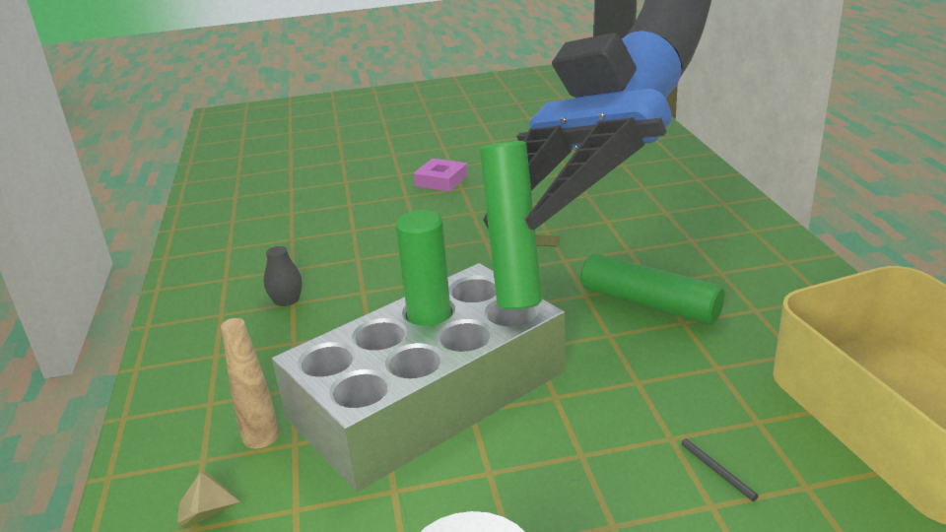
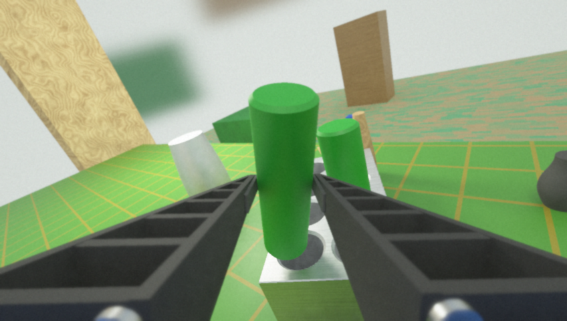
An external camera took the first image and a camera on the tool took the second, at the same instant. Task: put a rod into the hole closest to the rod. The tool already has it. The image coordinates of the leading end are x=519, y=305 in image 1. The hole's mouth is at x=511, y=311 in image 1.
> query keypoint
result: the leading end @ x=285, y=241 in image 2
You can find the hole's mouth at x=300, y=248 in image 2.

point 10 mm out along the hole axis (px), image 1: x=510, y=298
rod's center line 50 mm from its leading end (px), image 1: x=512, y=231
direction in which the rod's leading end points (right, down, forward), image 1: [0.11, 0.98, 0.16]
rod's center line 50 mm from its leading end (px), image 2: x=285, y=191
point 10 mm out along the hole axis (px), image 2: x=296, y=238
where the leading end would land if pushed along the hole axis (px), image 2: x=289, y=250
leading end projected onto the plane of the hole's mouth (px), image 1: x=520, y=315
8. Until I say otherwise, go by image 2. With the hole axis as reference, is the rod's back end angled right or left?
right
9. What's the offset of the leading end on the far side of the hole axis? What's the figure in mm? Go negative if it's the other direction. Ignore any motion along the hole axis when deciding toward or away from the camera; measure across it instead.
3
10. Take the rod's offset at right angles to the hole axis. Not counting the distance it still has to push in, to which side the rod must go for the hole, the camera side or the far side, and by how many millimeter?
To the camera side, 3 mm.
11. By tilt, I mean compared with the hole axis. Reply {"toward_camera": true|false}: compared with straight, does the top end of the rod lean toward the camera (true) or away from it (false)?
{"toward_camera": true}
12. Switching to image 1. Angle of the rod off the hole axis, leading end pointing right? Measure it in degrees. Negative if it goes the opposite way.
3
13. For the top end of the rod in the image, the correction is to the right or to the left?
right
